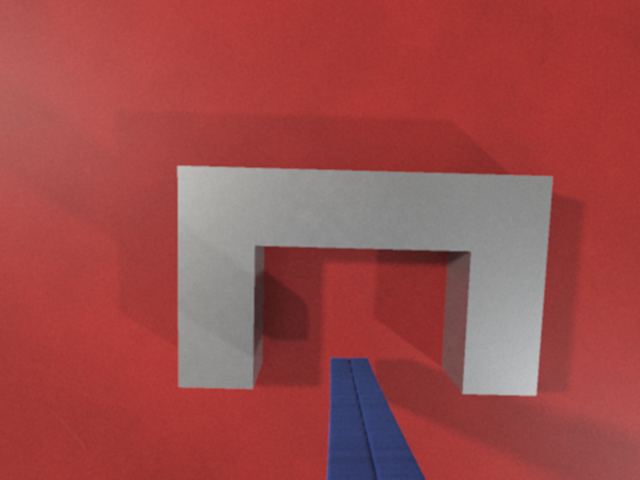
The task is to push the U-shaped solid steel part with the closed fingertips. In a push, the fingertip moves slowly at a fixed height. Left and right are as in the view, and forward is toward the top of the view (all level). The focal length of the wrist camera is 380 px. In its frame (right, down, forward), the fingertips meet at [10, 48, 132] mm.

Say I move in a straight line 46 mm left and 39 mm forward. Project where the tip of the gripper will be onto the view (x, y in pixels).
[214, 265]

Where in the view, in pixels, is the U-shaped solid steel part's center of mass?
[359, 256]

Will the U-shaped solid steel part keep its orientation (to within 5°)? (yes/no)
no

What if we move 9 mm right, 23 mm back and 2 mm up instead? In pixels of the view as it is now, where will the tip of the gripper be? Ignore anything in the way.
[375, 444]

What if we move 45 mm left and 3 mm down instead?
[220, 373]

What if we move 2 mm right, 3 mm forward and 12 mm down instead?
[351, 355]

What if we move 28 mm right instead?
[430, 376]
